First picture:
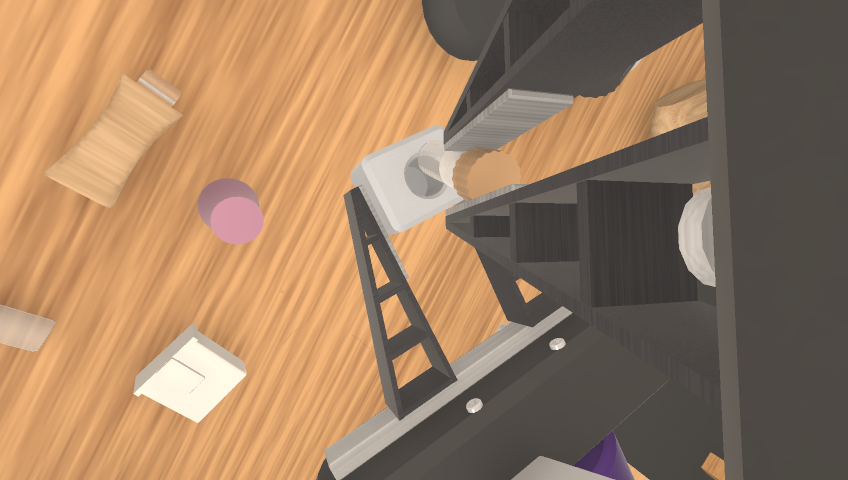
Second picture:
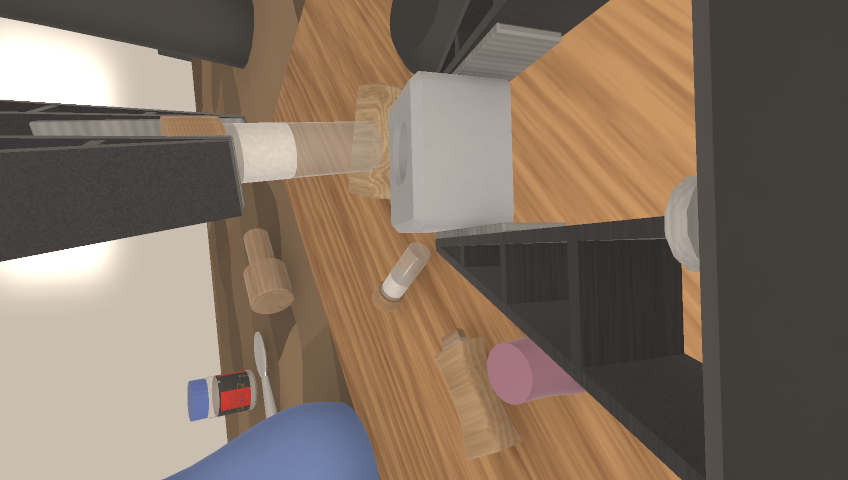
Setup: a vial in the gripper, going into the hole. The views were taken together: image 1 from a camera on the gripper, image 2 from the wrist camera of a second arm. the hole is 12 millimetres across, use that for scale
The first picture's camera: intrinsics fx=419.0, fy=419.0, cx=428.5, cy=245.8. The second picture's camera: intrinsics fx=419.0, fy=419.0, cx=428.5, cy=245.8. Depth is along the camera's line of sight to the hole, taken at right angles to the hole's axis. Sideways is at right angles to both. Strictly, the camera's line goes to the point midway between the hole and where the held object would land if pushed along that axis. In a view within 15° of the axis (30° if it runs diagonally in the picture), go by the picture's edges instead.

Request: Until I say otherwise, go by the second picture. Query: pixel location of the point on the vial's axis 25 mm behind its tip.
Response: (243, 153)
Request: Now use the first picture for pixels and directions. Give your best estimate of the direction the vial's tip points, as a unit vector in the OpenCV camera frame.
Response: [-0.33, -0.32, 0.89]
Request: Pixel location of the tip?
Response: (433, 157)
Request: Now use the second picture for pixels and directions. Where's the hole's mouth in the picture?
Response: (399, 151)
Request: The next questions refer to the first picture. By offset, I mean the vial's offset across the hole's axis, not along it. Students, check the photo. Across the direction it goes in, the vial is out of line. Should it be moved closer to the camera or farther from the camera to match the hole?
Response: Closer
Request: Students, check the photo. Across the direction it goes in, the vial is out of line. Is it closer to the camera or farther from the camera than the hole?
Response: Farther
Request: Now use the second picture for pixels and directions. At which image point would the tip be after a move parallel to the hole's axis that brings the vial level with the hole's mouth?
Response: (396, 147)
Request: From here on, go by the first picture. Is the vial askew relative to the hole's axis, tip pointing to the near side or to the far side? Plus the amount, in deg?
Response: Far side, 12°
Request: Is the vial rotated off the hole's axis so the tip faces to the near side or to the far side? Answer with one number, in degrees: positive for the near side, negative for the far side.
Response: -12
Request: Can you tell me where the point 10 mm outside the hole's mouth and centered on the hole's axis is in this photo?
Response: (440, 167)
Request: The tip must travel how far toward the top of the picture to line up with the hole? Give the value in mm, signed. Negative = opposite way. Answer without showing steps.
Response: -3.3
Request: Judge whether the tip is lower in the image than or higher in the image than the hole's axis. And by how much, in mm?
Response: Higher, 3.3 mm
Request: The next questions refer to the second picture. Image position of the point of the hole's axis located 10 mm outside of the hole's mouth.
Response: (349, 149)
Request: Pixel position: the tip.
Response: (371, 146)
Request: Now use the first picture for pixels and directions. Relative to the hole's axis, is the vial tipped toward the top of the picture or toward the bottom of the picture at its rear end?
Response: Down
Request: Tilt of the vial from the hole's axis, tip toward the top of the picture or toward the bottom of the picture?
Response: Up
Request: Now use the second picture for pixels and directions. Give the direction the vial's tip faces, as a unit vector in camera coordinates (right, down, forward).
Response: [0.80, -0.19, 0.57]
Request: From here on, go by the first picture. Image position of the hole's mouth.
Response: (427, 175)
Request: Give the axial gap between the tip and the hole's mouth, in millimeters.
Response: 5.0 mm
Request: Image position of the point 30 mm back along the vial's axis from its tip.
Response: (481, 176)
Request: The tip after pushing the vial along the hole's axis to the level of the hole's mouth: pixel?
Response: (427, 161)
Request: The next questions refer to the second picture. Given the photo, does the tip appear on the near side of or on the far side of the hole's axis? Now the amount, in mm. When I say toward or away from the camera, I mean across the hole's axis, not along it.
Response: Far side, 3.8 mm
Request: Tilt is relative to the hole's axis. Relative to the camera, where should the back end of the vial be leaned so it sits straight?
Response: Away from the camera
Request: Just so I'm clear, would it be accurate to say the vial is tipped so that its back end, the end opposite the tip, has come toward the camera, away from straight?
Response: Yes
